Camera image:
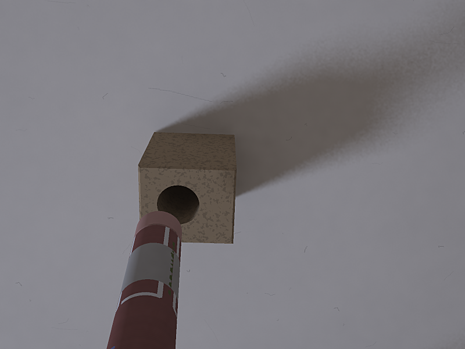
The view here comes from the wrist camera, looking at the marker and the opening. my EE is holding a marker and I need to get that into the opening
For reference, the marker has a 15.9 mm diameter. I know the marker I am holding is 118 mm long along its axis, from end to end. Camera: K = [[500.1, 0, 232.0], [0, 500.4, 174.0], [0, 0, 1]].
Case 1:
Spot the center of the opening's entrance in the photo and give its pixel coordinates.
(178, 205)
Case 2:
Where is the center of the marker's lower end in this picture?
(159, 230)
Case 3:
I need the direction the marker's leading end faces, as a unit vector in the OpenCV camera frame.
[-0.07, -0.35, 0.93]
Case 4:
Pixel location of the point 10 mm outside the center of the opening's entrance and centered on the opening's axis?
(175, 216)
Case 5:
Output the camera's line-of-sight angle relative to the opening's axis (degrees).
24.5°
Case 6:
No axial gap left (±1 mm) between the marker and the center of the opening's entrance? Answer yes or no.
no
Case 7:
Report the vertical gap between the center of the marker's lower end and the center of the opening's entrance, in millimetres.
18.7 mm
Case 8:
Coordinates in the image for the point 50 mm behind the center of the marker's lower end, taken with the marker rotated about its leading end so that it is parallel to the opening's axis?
(135, 318)
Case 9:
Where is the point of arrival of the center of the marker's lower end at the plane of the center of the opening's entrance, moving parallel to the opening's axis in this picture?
(165, 208)
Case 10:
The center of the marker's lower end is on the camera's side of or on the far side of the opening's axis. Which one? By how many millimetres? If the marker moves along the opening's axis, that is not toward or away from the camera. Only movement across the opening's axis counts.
far side, 2.6 mm
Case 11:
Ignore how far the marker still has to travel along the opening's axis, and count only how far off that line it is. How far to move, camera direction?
2.6 mm toward the camera.
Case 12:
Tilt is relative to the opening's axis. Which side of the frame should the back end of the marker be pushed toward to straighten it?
Left
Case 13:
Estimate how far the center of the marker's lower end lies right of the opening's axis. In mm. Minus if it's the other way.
-4.5
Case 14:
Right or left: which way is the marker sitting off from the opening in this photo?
left
